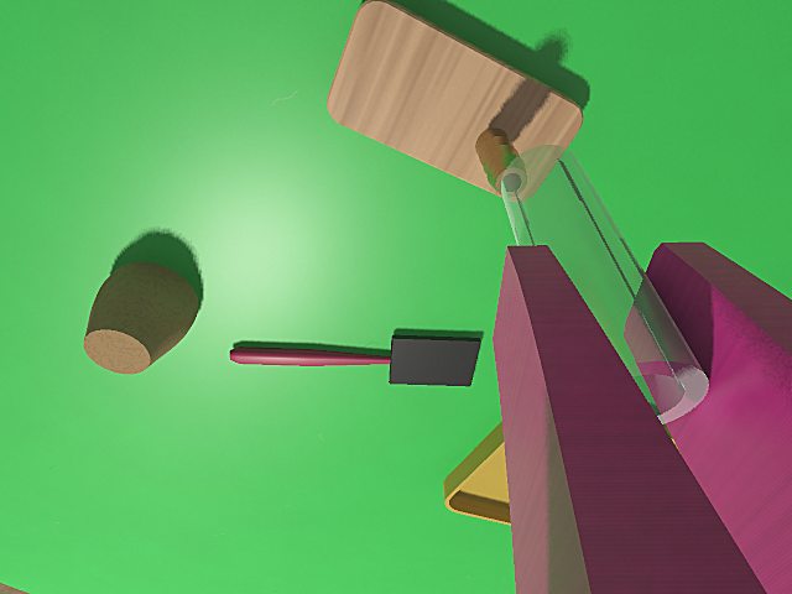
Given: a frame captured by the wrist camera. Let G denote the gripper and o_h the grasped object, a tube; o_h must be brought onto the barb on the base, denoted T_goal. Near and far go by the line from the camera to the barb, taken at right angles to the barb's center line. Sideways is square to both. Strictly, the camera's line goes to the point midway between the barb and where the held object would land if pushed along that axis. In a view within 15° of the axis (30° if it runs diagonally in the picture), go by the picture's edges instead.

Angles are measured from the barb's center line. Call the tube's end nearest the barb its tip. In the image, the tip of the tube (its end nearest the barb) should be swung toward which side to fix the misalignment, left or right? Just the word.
left

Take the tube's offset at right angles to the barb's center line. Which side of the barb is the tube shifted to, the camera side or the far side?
The camera side, 9.2 mm.

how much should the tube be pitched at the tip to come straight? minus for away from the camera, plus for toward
-5°

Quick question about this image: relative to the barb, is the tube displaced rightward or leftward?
It's displaced rightward.

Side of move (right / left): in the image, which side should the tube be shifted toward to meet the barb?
Left

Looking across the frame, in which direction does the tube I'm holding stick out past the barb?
To the right.
